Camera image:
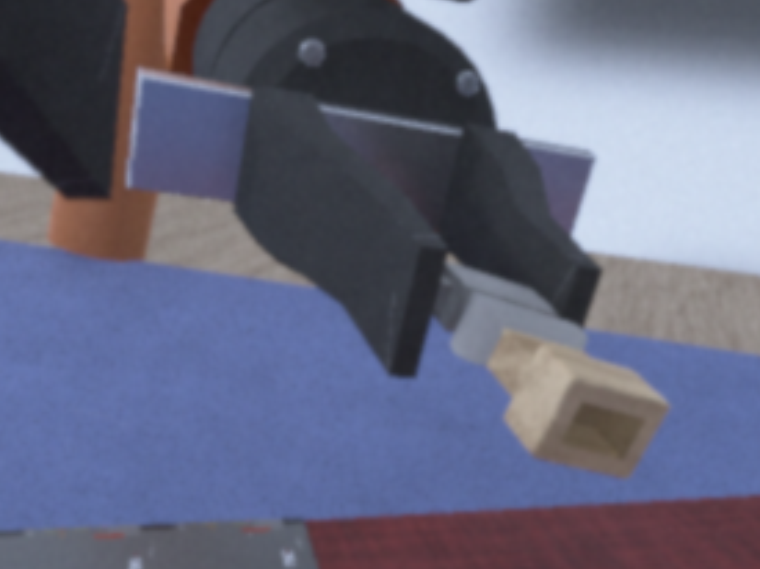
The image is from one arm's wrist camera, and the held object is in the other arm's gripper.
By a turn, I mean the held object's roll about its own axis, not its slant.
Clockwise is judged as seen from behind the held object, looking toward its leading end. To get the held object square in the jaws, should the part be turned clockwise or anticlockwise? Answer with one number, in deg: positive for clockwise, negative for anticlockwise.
+11

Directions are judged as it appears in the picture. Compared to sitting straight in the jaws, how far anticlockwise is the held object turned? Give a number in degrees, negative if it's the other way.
-11

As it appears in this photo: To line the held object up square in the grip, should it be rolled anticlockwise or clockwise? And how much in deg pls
Anticlockwise, 11°

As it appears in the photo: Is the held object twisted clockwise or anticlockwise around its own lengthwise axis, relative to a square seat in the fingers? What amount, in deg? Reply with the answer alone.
Clockwise, 11°
